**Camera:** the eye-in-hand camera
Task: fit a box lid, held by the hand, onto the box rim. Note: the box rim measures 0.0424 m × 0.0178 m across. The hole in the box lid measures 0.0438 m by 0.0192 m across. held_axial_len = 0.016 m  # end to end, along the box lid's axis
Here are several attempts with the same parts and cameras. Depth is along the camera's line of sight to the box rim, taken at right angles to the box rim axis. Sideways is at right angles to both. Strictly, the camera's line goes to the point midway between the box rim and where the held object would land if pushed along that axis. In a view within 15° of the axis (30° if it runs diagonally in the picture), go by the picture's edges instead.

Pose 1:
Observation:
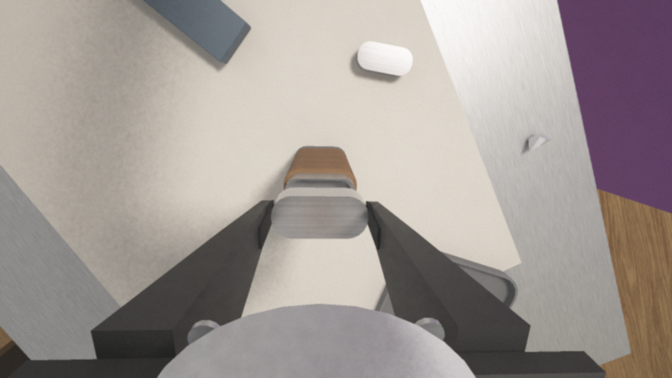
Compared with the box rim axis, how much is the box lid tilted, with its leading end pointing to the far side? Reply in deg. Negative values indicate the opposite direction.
0
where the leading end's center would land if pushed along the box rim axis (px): (320, 192)
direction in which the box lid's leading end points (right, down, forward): [-0.05, -0.29, 0.96]

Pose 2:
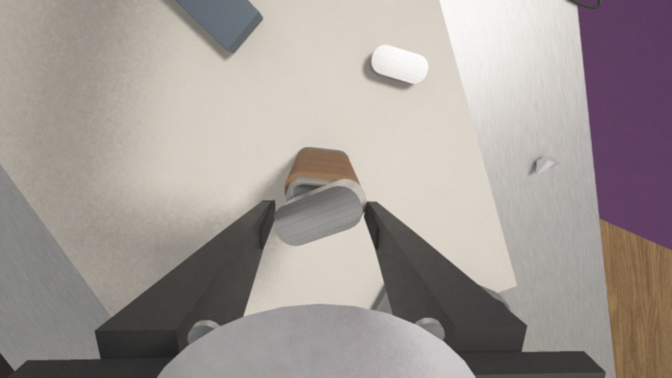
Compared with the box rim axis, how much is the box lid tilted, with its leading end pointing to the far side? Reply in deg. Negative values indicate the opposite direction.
2
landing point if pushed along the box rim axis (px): (324, 199)
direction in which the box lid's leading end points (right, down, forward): [0.21, -0.25, 0.94]

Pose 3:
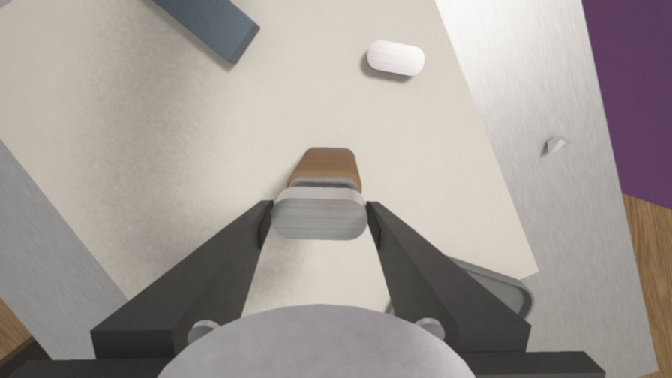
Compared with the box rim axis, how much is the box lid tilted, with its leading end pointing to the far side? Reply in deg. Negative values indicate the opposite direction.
-5
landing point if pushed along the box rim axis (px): (323, 195)
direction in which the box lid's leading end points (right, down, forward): [0.01, -0.37, 0.93]

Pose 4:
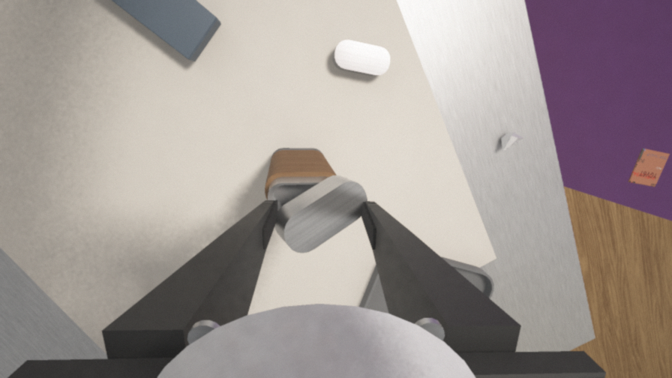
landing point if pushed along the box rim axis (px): (312, 197)
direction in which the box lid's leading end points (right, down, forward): [-0.46, -0.25, 0.85]

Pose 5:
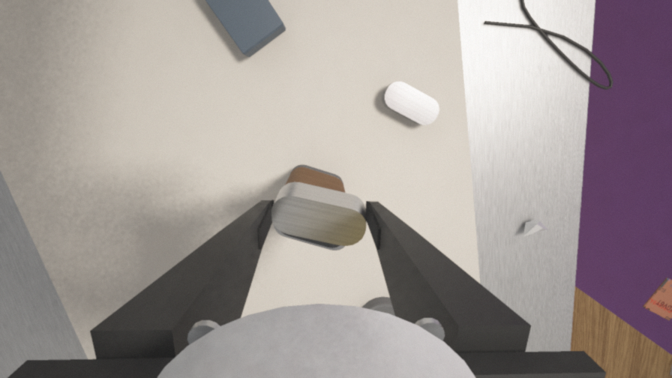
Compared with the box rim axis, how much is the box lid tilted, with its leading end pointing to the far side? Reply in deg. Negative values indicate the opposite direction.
-13
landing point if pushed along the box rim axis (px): (321, 204)
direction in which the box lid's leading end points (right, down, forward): [0.04, -0.46, 0.89]

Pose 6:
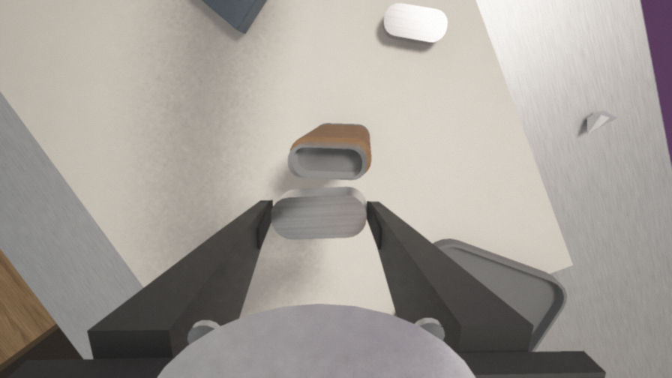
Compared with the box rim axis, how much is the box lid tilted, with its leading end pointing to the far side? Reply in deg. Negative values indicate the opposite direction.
0
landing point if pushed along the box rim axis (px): (324, 202)
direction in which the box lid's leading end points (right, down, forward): [0.09, -0.28, 0.96]

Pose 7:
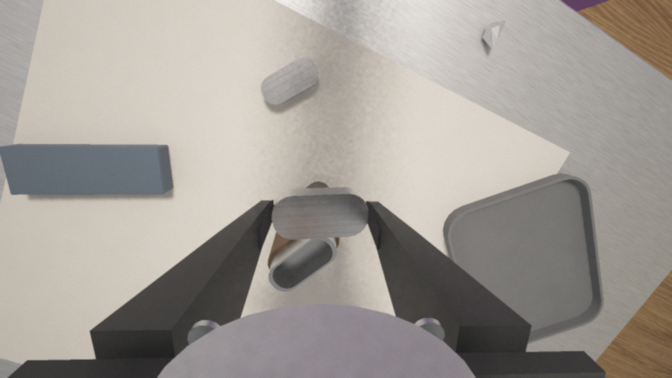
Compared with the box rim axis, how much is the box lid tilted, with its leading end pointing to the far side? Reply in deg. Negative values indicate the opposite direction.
2
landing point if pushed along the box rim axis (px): (319, 207)
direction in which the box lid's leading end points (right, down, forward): [-0.12, -0.24, 0.96]

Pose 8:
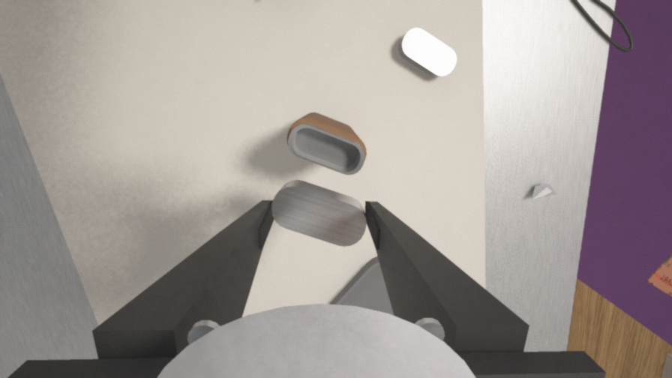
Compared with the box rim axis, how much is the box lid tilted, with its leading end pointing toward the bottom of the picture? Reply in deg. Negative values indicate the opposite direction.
1
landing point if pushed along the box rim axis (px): (321, 201)
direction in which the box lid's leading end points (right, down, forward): [0.02, -0.25, 0.97]
